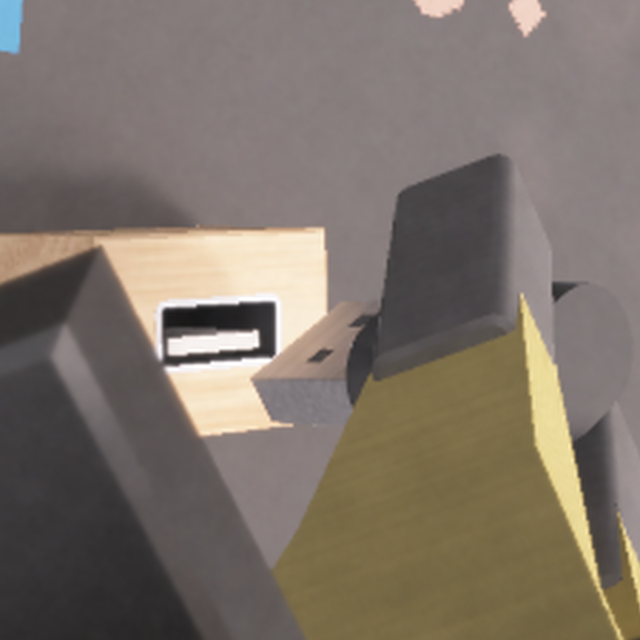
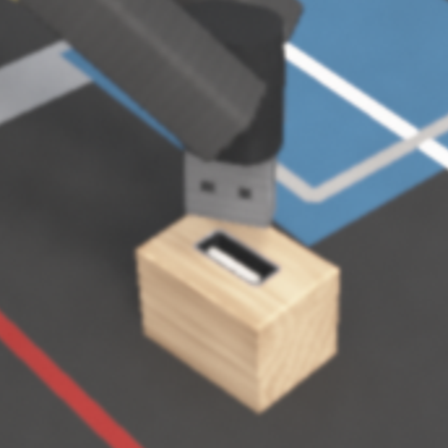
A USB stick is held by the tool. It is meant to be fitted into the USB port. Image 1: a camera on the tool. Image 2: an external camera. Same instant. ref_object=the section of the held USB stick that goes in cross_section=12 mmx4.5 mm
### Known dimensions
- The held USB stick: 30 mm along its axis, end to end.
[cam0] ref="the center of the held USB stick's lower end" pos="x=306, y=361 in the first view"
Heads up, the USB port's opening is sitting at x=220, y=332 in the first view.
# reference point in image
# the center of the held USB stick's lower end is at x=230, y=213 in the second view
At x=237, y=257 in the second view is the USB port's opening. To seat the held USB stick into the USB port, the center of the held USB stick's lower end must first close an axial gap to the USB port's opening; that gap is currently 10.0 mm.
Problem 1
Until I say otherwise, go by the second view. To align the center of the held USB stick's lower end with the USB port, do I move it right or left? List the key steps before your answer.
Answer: Tip at x=230, y=213, USB port at x=237, y=257
Gap along the axis ≈ 10.0 mm
Pushed straight in, it lands at x=232, y=267
Its miss has a component of 5.1 px left
Scale that way ≈ 6.82 px/mm
Offset = 5.1 / 6.82 = 0.7 mm
Answer: right

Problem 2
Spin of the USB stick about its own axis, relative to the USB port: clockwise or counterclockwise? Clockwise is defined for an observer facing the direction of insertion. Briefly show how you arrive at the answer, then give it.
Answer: Across its tip, its midline runs from x=189, y=206 to x=271, y=221
Matched to the USB port, that would run from x=200, y=194 to x=261, y=232
So it's rolled about 29° counterclockwise
Answer: counterclockwise

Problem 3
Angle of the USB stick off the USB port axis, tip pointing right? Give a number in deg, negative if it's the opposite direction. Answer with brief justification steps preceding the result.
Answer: Tip at x=230, y=213
20 mm back along its center line: x=231, y=90
If it were straight, that would be at x=226, y=93
The difference has a component of 4.3 px right
At about 7.67 px/mm, that's 4.3 / 7.67 = 0.6 mm
Its back end leans asin(0.6 / 20) = 2° that way, so its tip points left
Answer: -2

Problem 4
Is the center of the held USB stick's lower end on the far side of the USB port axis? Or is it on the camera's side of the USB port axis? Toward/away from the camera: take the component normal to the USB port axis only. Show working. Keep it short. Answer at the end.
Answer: The second view: tip at x=230, y=213, USB port at x=237, y=257
The first view: tip at x=306, y=361, USB port at x=220, y=332
Let g be the gap along the axis, d the offset away from the second view's camera, and s the offset to the right in the second view
s ≈ -0.7 mm
In the second view it looks 6.1 mm out along the axis: 0.75 g + 0.66 d = 6.1
In the first view it looks 7.2 mm out along the axis: 0.63 g - 0.61 d + 0.48 s = 7.2
Solving: g = 10.0 mm, d = -2.1 mm
Answer: camera's side
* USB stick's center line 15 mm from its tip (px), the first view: x=432, y=362
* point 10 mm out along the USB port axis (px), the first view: x=296, y=337
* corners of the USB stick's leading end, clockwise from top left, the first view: x=247, y=378, x=341, y=299, x=363, y=344, x=270, y=424
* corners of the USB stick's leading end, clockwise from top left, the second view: x=194, y=196, x=275, y=211, x=267, y=231, x=185, y=215
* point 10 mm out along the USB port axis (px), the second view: x=235, y=204
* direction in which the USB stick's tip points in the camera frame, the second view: [-0.04, 0.68, 0.73]
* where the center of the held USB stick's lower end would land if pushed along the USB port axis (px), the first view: x=229, y=355

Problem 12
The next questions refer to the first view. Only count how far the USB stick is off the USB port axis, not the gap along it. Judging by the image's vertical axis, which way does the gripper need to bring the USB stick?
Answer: Up

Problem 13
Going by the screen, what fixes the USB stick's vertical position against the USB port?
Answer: Bring it higher

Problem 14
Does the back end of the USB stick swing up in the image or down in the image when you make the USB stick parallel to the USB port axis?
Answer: down

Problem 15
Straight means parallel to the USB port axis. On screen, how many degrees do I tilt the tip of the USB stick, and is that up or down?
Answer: 2°, up
